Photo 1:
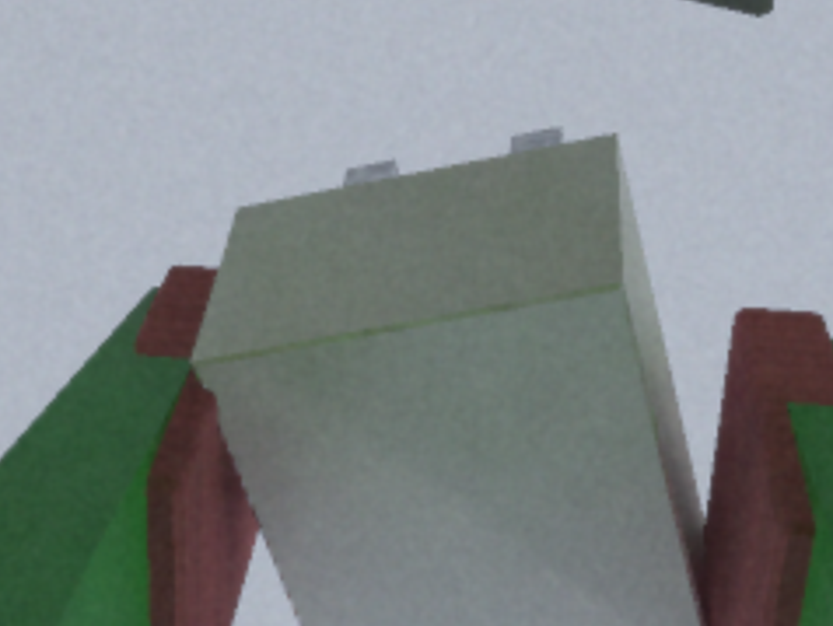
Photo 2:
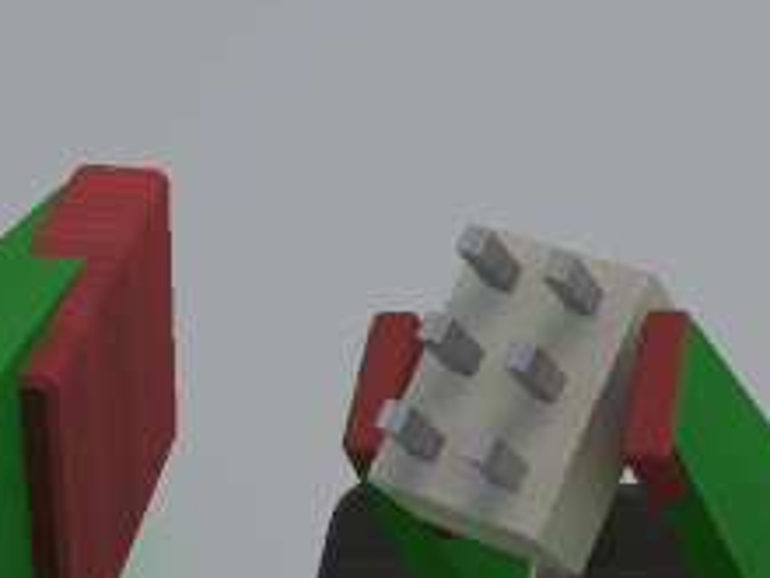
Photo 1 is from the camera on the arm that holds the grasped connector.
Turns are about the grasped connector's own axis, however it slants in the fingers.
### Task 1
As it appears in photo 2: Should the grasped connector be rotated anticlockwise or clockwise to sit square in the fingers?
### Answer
anticlockwise
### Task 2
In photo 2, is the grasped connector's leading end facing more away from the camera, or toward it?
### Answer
toward
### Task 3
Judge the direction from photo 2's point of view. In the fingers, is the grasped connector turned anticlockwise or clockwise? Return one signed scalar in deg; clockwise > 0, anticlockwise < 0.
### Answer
17.2
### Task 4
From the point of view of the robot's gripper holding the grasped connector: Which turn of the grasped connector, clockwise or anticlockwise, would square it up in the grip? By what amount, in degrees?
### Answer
clockwise, 17.2°
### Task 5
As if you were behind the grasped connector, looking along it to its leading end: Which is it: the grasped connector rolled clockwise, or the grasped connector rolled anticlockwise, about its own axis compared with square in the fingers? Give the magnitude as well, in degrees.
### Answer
anticlockwise, 17.2°
